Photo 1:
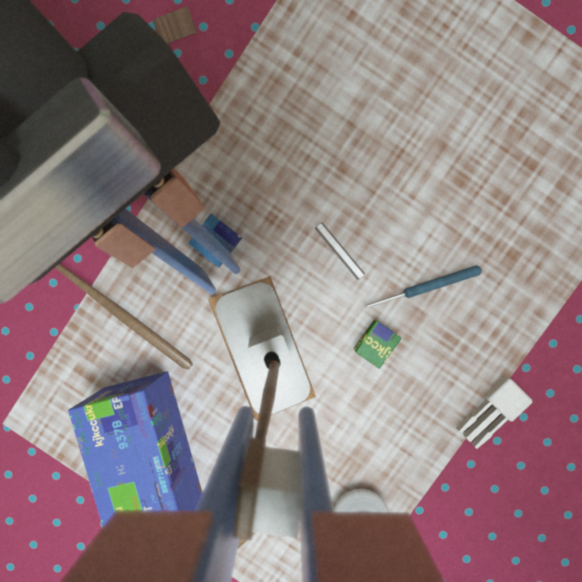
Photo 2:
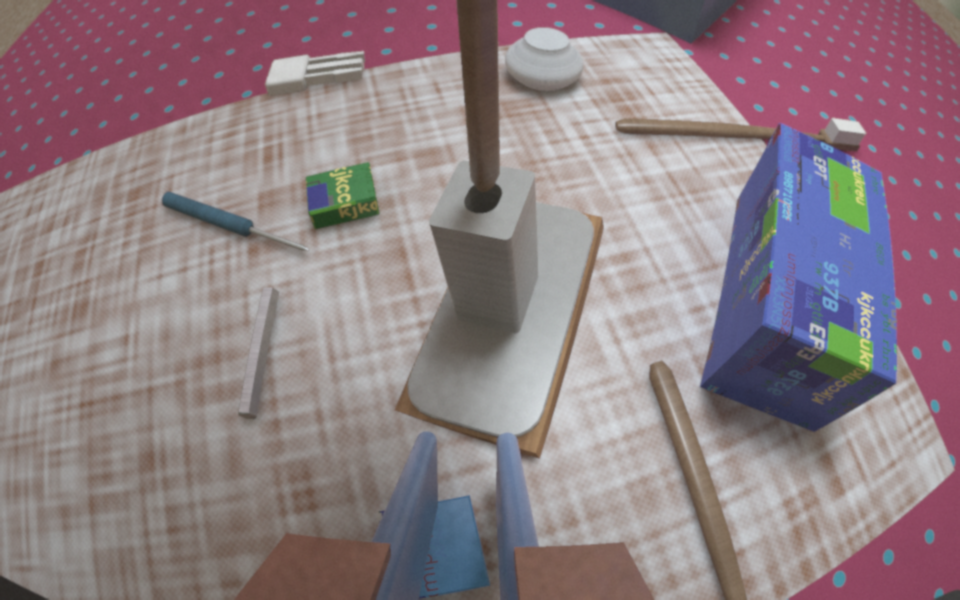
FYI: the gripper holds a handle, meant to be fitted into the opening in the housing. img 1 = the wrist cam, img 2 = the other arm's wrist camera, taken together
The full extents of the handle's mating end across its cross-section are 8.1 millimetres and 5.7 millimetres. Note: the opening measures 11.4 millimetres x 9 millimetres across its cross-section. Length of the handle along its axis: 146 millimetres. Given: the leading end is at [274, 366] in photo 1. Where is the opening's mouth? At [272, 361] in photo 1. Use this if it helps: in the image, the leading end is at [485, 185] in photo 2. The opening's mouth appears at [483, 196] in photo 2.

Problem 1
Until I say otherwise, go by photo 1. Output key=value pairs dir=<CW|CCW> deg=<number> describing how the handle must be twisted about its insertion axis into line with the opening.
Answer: dir=CCW deg=28
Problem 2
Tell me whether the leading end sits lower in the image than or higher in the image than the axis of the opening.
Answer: Lower
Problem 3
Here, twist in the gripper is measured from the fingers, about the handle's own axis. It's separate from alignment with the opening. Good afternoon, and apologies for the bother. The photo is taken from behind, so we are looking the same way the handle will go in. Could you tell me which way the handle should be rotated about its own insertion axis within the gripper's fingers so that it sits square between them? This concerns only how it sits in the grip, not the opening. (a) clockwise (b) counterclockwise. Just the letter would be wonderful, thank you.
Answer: b
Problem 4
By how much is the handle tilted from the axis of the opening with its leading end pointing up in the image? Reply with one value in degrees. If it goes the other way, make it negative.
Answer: 0
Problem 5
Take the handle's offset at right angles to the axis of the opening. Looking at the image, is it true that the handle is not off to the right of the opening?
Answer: No
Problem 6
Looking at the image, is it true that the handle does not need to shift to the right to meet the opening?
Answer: Yes
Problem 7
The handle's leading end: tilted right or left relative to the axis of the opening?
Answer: Right
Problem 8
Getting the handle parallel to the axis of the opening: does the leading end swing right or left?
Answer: Left
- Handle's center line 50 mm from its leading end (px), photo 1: [270, 389]
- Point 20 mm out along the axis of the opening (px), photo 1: [274, 368]
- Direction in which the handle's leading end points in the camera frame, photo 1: [0.00, -0.01, 1.00]
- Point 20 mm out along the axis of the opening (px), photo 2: [473, 136]
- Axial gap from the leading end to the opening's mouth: 1.2 mm
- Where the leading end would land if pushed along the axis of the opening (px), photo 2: [486, 188]
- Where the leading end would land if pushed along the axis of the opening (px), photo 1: [274, 366]
